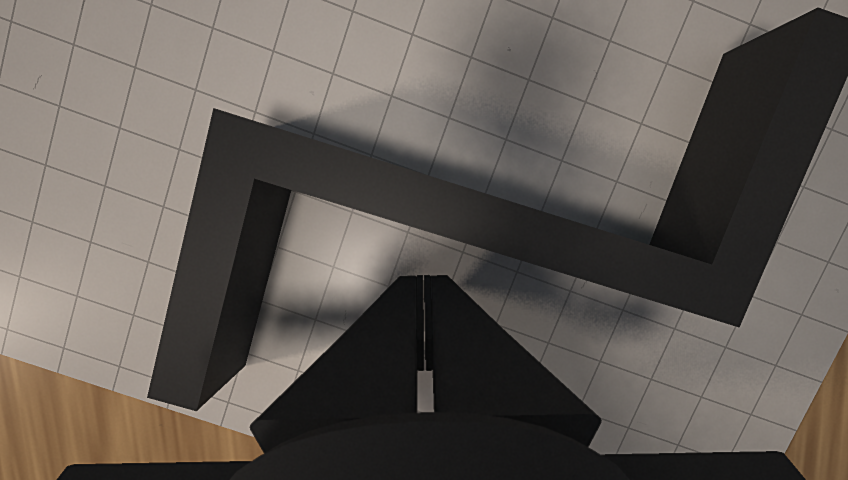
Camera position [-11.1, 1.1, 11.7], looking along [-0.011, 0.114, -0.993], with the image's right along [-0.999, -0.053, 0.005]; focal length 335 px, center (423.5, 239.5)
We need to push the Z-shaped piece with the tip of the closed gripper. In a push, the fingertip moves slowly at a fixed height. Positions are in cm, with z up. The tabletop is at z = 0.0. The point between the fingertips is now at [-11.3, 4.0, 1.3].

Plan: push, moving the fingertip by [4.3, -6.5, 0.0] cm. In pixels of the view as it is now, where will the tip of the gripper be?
[289, 68]

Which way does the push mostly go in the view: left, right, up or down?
up

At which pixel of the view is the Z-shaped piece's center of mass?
[478, 219]

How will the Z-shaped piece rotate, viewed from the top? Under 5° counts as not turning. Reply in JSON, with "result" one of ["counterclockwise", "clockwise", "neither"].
{"result": "clockwise"}
